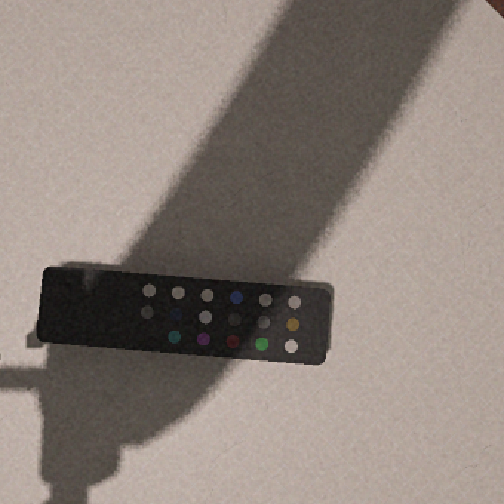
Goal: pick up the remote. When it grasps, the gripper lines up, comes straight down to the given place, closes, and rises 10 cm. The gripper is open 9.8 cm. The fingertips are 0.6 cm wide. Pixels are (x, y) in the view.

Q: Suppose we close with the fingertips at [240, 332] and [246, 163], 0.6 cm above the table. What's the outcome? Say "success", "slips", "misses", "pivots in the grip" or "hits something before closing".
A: hits something before closing
